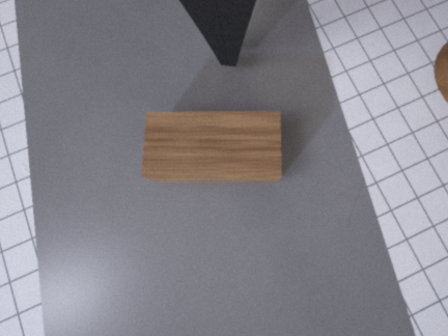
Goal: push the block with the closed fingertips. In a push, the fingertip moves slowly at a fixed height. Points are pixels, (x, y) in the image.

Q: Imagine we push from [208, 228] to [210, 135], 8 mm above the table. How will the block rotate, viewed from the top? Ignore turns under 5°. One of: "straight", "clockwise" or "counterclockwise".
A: clockwise
